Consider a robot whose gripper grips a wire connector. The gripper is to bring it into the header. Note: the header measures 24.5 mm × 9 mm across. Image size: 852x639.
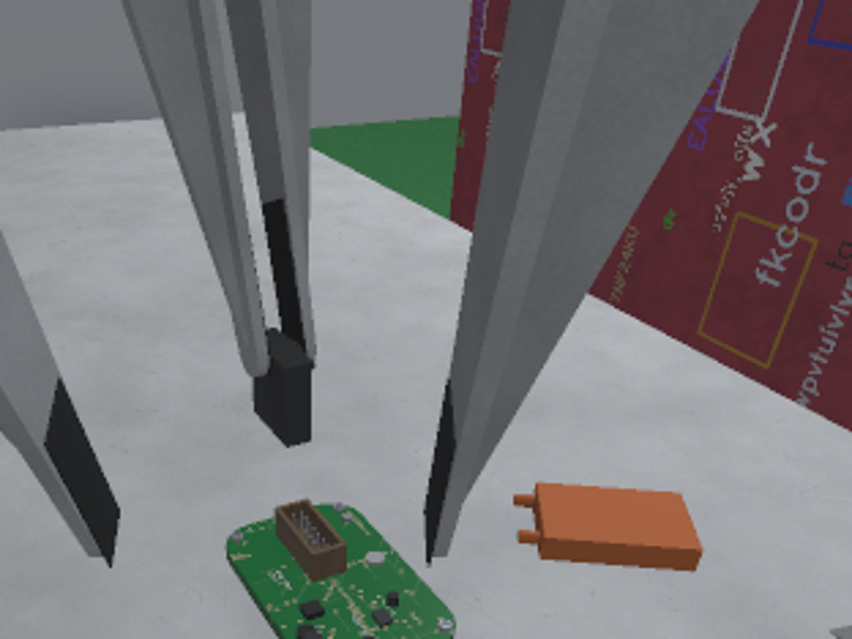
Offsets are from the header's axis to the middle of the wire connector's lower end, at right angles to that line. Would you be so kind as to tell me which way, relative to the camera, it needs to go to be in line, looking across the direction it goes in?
Toward the camera
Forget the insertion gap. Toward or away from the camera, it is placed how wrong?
Too far away from the camera
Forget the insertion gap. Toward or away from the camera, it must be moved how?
Toward the camera
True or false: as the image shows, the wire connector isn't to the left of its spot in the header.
False
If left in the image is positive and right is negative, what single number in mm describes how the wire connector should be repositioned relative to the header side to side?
-8.1 mm
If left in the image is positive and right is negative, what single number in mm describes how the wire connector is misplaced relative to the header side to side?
+8.1 mm
